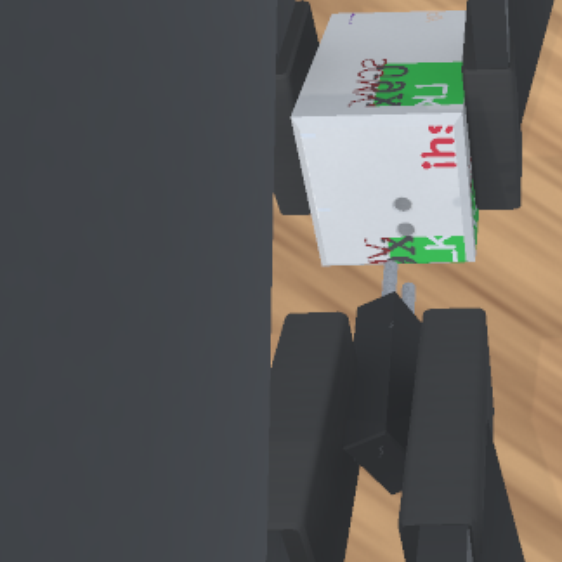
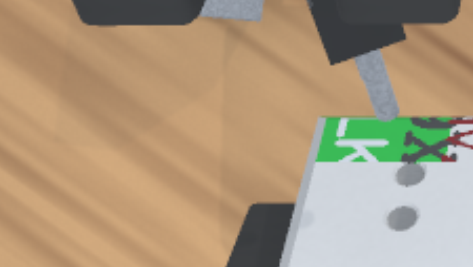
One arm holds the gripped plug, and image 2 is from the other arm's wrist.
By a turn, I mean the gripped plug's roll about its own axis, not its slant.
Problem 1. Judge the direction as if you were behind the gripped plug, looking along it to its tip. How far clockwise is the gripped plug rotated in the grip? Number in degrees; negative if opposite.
-25
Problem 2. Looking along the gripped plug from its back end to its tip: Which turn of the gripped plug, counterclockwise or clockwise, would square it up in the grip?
Clockwise
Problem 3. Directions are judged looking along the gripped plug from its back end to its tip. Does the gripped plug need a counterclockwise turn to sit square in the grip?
No
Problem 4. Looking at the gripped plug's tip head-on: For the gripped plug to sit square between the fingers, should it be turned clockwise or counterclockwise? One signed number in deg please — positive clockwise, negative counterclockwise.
-25
